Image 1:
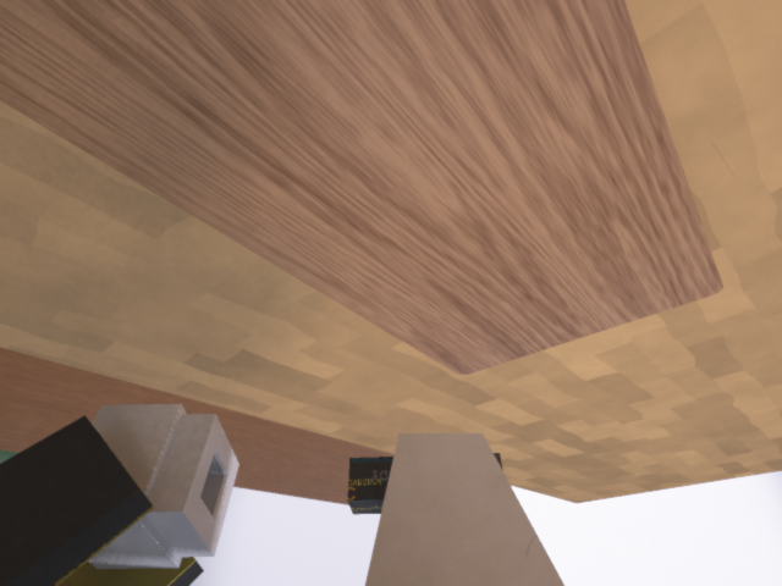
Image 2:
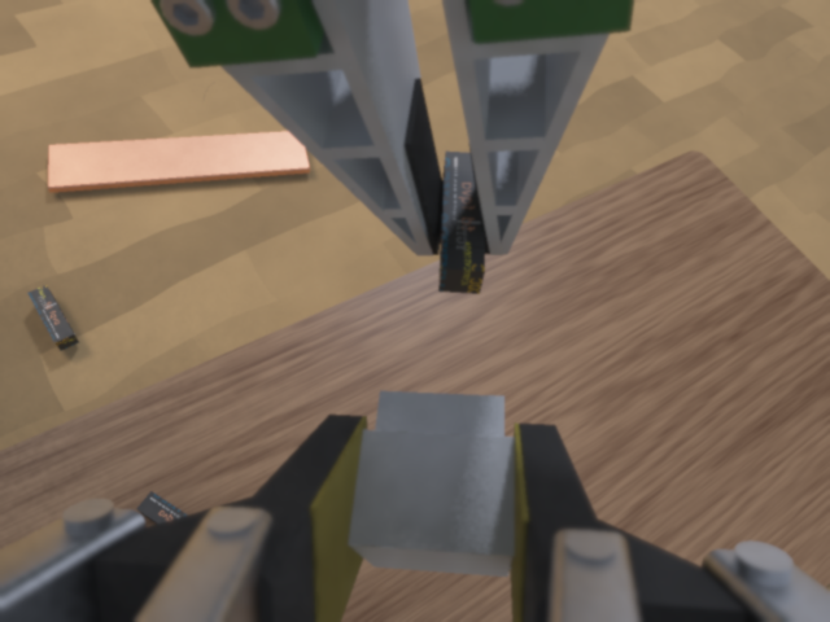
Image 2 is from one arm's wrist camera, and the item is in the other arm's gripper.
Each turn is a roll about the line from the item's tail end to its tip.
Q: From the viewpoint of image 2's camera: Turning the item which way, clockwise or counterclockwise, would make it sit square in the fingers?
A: Counterclockwise
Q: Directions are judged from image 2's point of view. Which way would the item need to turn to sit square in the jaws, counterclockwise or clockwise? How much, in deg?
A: 12° counterclockwise
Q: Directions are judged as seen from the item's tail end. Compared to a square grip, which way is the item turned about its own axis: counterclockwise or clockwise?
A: Counterclockwise
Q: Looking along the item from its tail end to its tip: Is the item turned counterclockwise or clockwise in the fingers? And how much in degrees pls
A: 12° counterclockwise
